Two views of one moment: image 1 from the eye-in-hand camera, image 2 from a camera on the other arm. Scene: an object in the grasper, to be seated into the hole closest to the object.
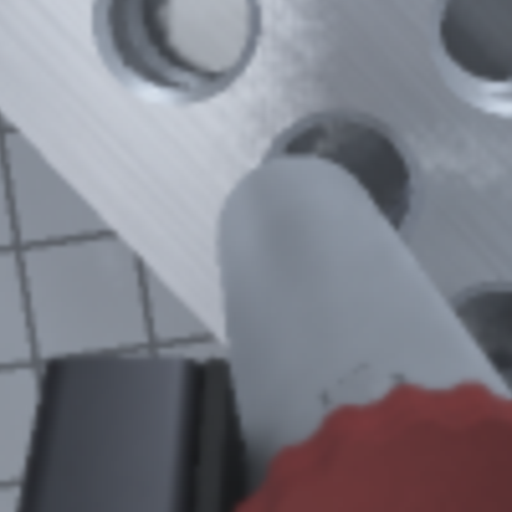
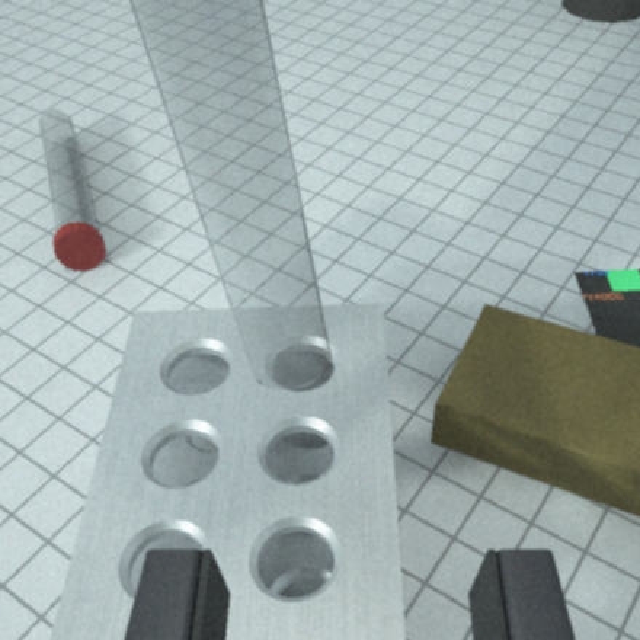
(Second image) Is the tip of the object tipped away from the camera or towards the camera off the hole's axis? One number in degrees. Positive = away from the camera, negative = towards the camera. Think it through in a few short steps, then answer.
Tip at (291, 363)
50 mm back along its center line: (221, 92)
If it were straight, that would be at (251, 104)
The difference has a component of 17.9 px away from the camera
At about 3.78 px/mm, that's 17.9 / 3.78 = 4.7 mm
Its tail end leans asin(4.7 / 50) = 5° that way, so its tip points towards the camera
Answer: -5

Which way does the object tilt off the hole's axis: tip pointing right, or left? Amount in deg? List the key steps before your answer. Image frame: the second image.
Tip at (291, 363)
50 mm back along its center line: (221, 92)
If it were straight, that would be at (251, 104)
The difference has a component of 28.5 px left
At about 7.62 px/mm, that's 28.5 / 7.62 = 3.7 mm
Its tail end leans asin(3.7 / 50) = 4° that way, so its tip points right
Answer: Right, 4°

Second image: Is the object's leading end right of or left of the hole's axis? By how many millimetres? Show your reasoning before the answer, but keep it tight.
Tip at (291, 363), hole at (299, 449)
Gap along the axis ≈ 32.7 mm
Pushed straight in, it lands at (306, 458)
Its miss has a component of 5.8 px right
Scale that way ≈ 4.3 px/mm
Offset = 5.8 / 4.3 = 1.3 mm
Answer: Right, 1.3 mm

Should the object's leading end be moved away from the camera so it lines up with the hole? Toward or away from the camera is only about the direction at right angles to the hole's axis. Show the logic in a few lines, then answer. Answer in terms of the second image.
Tip at (291, 363), hole at (299, 449)
Gap along the axis ≈ 32.7 mm
Pushed straight in, it lands at (306, 458)
Its miss has a component of 9.8 px towards the camera
Scale that way ≈ 3.53 px/mm
Offset = 9.8 / 3.53 = 2.8 mm
Answer: Yes
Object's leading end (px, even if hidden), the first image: (297, 234)
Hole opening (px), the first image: (339, 192)
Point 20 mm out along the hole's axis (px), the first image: (333, 220)
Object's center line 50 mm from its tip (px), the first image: (341, 349)
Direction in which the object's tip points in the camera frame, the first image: [-0.12, -0.05, 0.99]
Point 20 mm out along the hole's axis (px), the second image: (290, 395)
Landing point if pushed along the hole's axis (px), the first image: (313, 187)

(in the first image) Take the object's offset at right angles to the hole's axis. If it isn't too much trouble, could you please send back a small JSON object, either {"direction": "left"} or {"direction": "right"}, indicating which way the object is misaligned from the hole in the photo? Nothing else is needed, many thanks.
{"direction": "left"}

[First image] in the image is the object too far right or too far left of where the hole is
too far left
